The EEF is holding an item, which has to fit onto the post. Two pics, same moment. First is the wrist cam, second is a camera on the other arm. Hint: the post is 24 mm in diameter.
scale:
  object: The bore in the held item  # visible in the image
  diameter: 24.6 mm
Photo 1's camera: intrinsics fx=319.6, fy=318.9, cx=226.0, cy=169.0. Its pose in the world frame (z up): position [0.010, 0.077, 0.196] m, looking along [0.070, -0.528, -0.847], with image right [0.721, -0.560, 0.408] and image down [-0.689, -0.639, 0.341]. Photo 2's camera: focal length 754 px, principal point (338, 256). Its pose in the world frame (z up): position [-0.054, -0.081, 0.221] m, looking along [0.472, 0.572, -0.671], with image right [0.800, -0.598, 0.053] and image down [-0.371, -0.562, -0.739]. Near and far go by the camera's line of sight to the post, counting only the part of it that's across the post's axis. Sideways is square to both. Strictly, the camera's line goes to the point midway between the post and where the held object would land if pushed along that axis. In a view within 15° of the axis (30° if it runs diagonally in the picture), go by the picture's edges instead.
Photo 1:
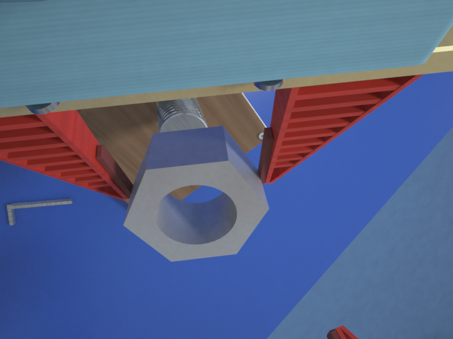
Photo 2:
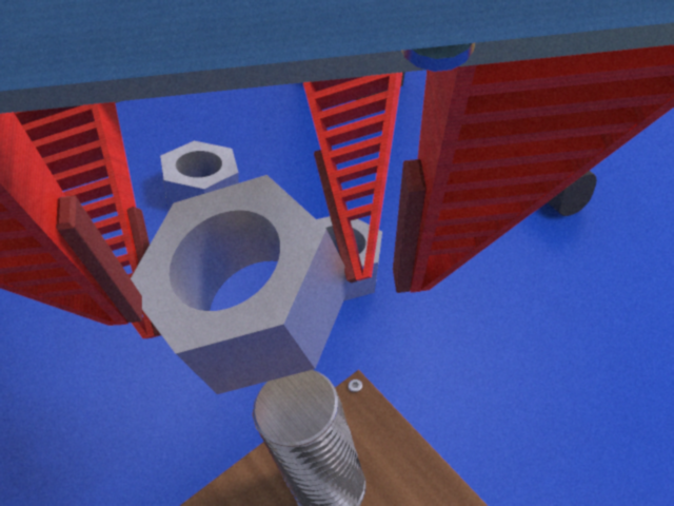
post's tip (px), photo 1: (184, 136)
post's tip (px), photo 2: (294, 404)
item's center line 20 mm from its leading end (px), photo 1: (196, 216)
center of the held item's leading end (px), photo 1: (196, 176)
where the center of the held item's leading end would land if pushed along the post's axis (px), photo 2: (295, 393)
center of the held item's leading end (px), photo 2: (259, 306)
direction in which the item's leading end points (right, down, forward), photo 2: [0.27, 0.54, 0.80]

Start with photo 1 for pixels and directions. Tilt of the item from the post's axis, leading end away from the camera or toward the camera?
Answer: toward

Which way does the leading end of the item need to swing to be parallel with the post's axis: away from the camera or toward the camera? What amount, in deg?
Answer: away, 3°
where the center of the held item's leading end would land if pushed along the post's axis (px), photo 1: (184, 129)
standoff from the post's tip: 41.1 mm
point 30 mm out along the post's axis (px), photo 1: (192, 168)
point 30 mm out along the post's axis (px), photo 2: (269, 345)

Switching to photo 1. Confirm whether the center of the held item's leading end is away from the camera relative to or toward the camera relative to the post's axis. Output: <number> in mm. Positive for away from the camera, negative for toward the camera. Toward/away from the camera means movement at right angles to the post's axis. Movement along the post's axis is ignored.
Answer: -3.2

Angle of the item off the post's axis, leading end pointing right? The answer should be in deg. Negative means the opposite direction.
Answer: 8

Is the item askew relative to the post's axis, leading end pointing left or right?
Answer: right

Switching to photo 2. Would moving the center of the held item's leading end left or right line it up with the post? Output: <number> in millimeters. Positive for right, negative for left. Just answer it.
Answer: -1.3
